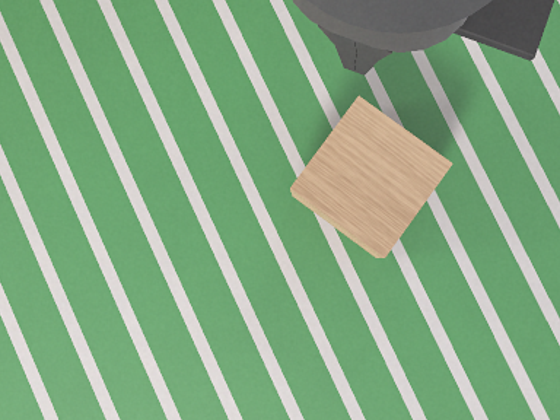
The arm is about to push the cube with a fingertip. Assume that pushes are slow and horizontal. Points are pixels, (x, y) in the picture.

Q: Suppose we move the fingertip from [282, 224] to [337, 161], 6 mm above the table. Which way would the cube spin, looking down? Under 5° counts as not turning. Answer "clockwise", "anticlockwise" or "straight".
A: clockwise
